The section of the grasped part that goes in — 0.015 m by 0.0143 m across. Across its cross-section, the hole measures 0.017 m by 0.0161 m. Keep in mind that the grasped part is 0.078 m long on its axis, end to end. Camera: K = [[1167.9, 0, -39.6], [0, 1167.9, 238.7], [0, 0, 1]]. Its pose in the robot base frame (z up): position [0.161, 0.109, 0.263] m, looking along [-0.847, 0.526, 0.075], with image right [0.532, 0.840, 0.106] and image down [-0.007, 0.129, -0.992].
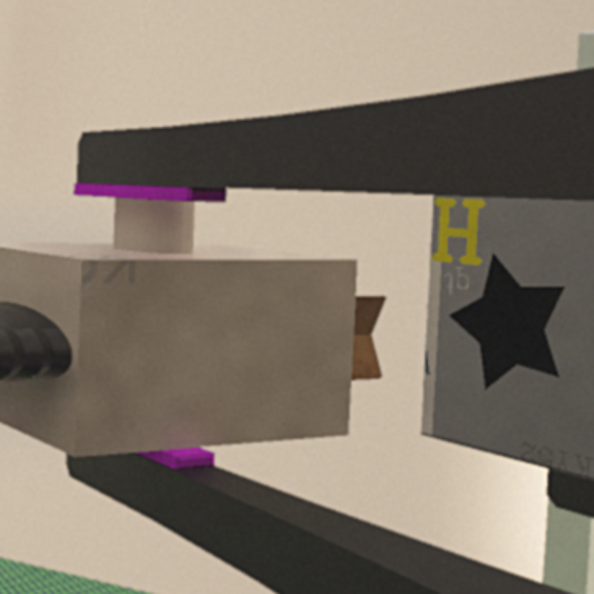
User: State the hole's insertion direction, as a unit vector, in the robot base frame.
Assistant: [0.11, 0.99, 0.12]

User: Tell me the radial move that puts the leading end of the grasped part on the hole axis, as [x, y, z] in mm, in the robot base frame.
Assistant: [5.0, -0.6, 0.3]

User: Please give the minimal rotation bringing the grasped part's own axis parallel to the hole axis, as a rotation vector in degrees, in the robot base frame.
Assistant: [0, 0, 2]

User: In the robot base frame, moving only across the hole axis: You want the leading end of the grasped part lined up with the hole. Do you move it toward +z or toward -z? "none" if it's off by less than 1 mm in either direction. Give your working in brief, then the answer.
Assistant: Move toward the bottom of the picture ≈ 0.1 mm, along [0.09, 0.11, -0.99]
Move away from the viewer ≈ -5.1 mm, along [-0.99, 0.12, -0.08]
z: 0.1 × -0.99 + -5.1 × -0.08 = 0.3 mm
So: none

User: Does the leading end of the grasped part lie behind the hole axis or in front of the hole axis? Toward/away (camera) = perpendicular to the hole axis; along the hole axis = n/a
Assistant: Behind

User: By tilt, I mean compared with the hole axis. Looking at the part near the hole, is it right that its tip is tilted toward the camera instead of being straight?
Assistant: Yes

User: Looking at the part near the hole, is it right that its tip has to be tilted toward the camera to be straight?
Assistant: No
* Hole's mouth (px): (508, 324)
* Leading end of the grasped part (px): (345, 329)
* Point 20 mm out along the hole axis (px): (384, 329)
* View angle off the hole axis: 39°
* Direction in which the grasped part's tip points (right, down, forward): [0.91, 0.01, 0.41]
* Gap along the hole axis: 20.9 mm
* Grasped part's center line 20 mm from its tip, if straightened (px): (206, 335)
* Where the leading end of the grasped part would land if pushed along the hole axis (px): (473, 324)
